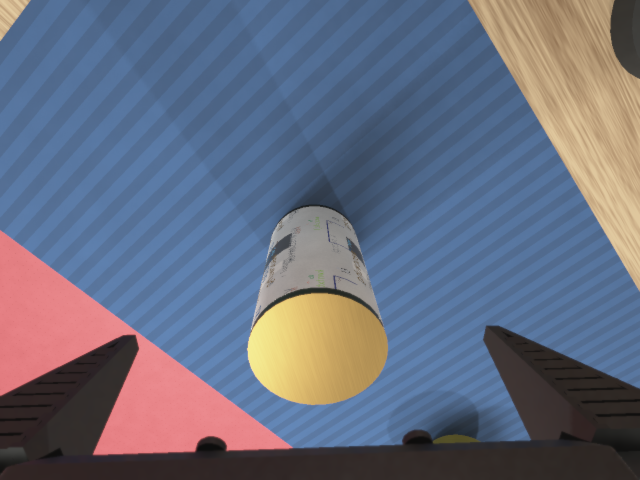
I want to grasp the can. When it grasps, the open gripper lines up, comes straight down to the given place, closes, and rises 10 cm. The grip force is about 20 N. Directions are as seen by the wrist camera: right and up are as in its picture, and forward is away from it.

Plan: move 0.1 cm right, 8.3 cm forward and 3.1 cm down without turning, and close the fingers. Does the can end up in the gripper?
Yes.

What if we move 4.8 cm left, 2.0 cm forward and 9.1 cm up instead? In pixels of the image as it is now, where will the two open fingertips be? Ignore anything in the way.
(29, 69) and (326, 66)

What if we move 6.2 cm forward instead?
(202, 305) and (427, 300)

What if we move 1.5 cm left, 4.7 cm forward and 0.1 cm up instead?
(156, 308) and (402, 303)

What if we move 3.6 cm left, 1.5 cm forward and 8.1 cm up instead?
(54, 90) and (362, 87)
